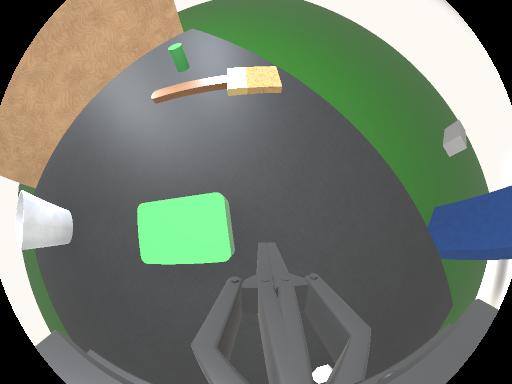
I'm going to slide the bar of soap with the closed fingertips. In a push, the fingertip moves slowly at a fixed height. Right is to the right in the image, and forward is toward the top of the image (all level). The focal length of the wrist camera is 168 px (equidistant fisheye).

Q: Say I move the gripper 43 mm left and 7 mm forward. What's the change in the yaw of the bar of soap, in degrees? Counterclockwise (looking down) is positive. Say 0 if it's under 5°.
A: 0
